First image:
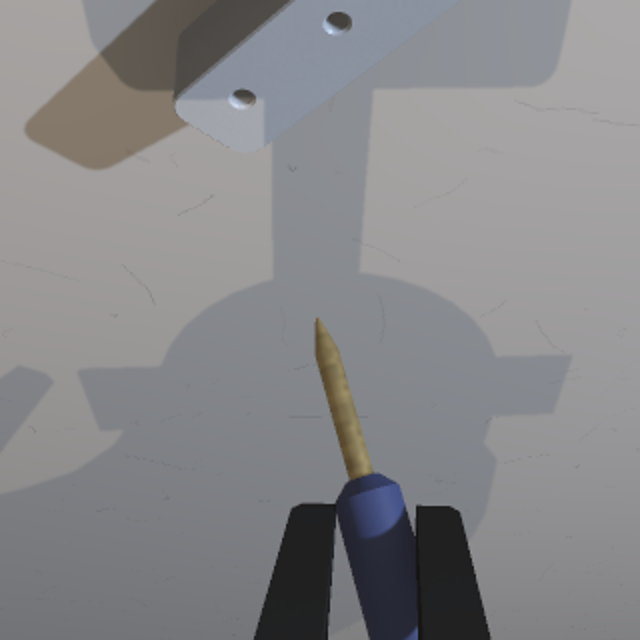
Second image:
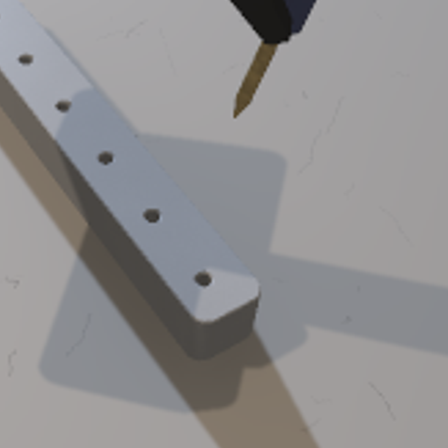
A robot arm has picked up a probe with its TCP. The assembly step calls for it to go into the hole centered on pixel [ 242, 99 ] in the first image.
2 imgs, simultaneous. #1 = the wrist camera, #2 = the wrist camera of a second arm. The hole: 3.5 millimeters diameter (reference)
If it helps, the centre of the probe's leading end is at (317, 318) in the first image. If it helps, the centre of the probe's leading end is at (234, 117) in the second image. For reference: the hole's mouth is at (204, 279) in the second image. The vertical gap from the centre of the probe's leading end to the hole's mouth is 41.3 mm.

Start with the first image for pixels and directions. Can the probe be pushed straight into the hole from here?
Not yet. Tilt the probe's back end 12.1° left and 14.6° towards the camera, pivoting on its leading end. Move the probe 10 mm left and 1 mm towards the camera. Then push it straight in.
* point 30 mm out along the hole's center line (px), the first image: (242, 248)
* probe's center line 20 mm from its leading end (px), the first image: (359, 468)
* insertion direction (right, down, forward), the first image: [-0.11, -0.76, 0.64]
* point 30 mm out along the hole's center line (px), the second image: (215, 190)
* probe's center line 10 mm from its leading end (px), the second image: (253, 77)
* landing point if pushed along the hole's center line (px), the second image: (216, 246)
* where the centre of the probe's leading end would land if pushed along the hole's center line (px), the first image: (302, 102)
